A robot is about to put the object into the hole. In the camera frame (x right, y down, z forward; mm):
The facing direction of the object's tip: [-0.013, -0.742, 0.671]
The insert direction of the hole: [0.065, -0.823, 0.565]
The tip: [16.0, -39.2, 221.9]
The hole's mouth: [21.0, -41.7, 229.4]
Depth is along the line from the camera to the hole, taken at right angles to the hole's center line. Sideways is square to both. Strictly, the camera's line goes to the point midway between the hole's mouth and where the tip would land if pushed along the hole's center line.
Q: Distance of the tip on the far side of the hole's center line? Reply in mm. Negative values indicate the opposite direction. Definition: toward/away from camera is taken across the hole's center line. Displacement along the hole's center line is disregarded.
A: -5.0
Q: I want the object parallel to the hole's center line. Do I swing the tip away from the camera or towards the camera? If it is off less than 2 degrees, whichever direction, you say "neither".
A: towards
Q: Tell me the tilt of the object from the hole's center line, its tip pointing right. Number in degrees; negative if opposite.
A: -5
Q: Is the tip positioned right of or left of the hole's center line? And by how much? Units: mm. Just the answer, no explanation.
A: left, 4.3 mm
